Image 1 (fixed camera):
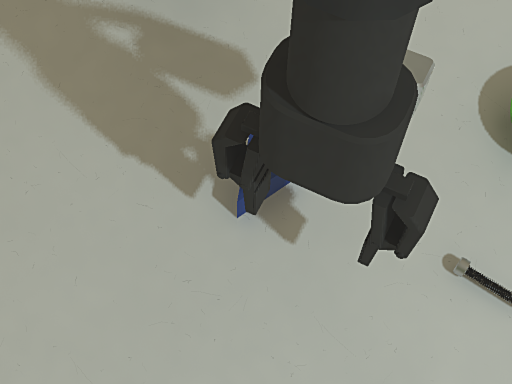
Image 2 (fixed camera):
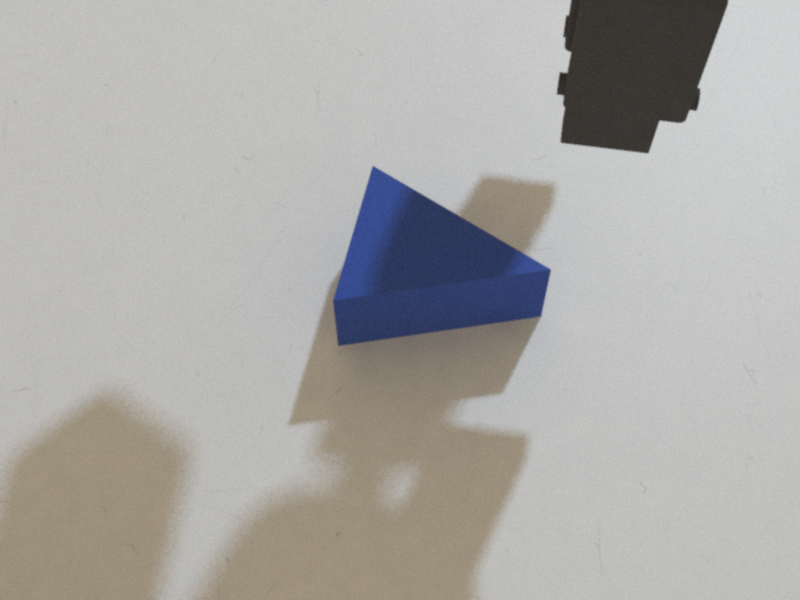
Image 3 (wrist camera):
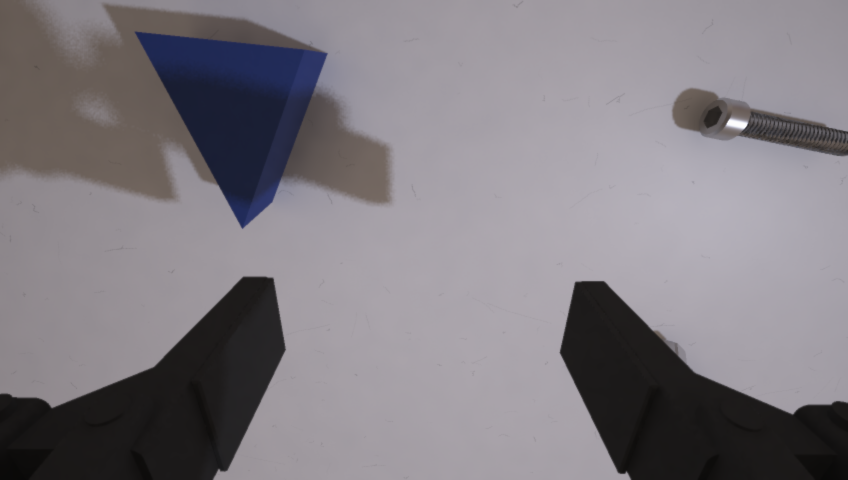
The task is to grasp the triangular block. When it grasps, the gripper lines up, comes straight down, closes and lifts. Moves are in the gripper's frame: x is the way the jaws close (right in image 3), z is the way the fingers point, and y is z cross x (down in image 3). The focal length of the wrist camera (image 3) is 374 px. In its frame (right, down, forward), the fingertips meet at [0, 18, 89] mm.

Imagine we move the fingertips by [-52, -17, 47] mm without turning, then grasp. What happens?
It's held firmly, and lifts cleanly.
